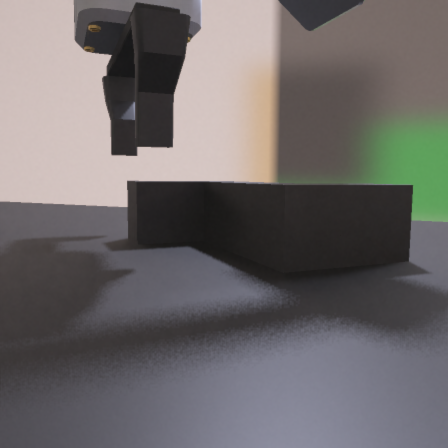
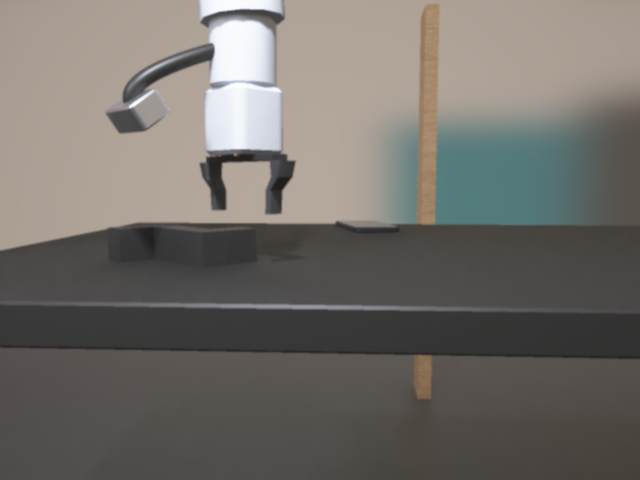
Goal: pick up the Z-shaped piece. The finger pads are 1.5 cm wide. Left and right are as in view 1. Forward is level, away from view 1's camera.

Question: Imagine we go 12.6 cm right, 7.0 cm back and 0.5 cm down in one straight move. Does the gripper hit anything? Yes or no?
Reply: No
